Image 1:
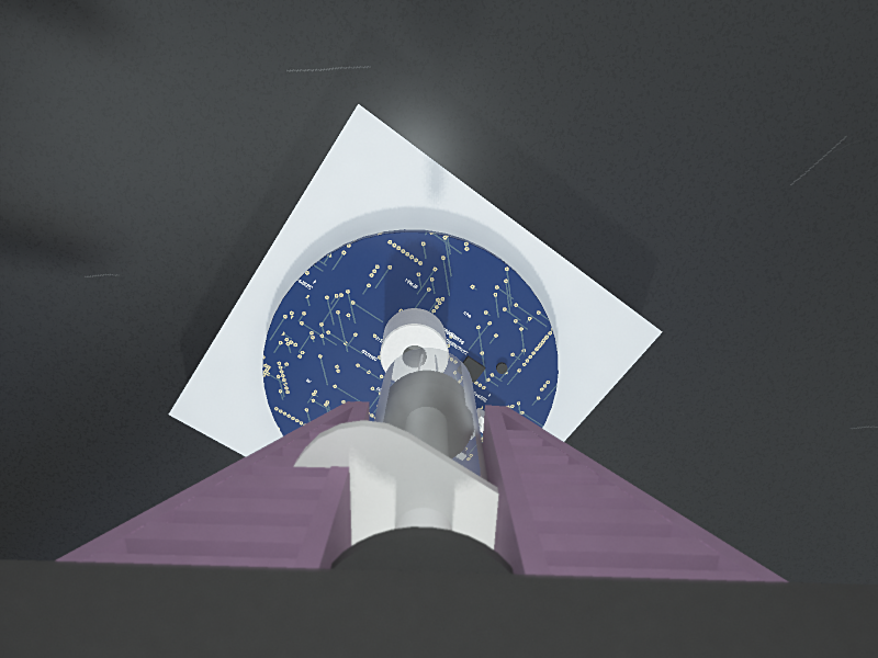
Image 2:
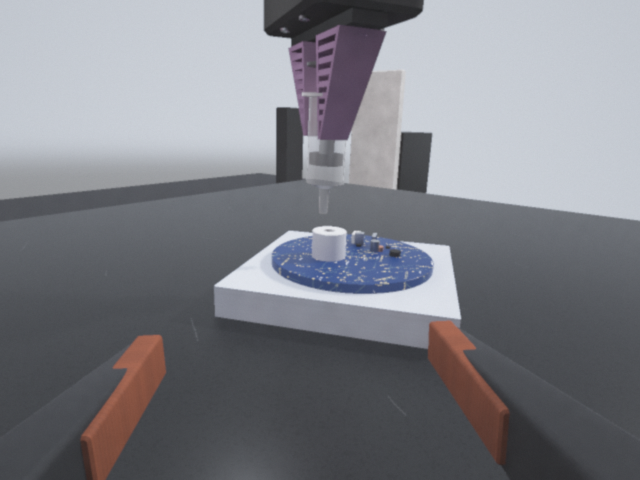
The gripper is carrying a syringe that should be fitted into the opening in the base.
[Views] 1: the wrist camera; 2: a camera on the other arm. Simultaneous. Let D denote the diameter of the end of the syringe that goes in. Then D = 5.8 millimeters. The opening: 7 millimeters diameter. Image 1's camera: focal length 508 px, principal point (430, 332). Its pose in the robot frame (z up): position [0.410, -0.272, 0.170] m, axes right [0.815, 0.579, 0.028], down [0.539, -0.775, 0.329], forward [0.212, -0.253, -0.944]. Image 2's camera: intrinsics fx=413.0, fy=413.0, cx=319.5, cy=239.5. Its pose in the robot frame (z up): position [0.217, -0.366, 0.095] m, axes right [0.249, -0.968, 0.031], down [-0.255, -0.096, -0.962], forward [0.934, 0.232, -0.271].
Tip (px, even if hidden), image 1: (428, 360)
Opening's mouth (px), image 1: (414, 356)
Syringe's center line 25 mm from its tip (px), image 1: (427, 405)
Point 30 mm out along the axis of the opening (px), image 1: (414, 406)
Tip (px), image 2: (323, 212)
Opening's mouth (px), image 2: (329, 230)
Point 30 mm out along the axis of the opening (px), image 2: (331, 177)
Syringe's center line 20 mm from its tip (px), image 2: (325, 178)
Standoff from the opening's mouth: 9.6 mm
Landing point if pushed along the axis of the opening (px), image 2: (322, 229)
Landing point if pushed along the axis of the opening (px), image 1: (427, 347)

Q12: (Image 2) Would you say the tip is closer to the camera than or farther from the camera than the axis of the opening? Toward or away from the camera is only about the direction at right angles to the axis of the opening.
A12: Farther

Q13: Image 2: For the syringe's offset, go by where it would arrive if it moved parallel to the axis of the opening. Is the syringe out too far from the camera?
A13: Yes

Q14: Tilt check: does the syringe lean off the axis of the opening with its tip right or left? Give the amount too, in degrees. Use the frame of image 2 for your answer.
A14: 1° left

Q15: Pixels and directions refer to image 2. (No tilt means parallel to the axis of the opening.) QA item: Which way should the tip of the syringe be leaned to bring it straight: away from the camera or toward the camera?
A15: The tip should be leaned 2° toward the camera.

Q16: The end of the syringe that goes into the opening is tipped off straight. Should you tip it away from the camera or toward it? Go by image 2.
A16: toward
